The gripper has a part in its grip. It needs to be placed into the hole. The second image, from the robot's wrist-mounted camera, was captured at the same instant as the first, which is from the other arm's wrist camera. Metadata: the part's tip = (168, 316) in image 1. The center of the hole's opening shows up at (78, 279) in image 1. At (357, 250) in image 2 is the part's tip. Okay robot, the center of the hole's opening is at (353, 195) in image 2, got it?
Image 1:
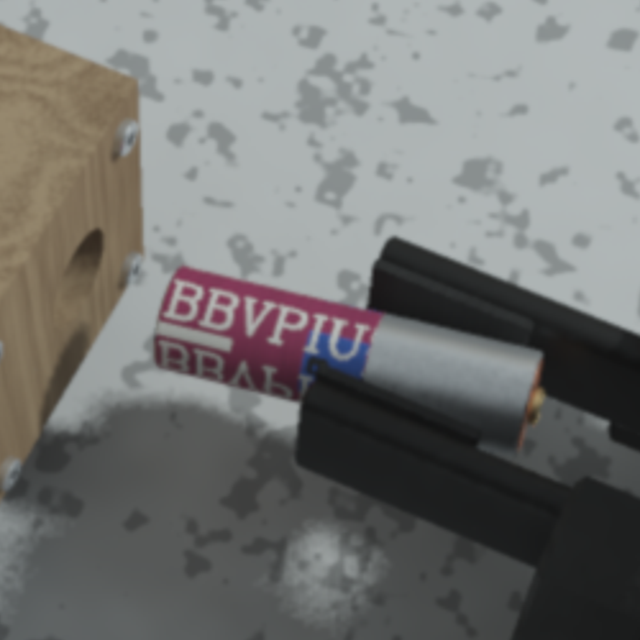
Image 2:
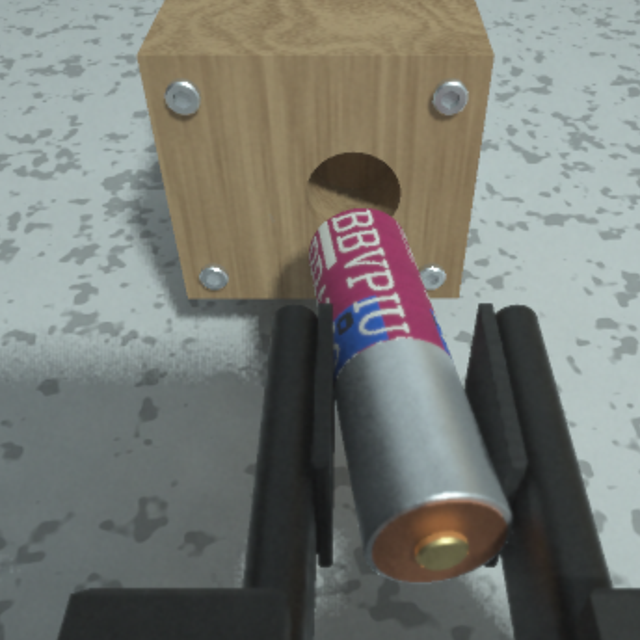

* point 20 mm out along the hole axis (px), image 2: (353, 275)
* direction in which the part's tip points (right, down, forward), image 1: [-0.95, -0.25, 0.18]
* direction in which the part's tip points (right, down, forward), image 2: [-0.14, -0.67, 0.73]
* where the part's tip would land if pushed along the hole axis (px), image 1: (81, 279)
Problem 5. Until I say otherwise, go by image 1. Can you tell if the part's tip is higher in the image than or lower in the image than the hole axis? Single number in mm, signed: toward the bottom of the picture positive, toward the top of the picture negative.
-0.2
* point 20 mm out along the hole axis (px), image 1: (210, 335)
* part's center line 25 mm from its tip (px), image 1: (346, 360)
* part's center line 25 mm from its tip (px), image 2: (389, 365)
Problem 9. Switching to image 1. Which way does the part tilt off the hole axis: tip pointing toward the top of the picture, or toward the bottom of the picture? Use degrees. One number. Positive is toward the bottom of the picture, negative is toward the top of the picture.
9
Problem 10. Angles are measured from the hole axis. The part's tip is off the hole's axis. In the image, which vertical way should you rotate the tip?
Up
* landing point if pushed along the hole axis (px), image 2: (356, 199)
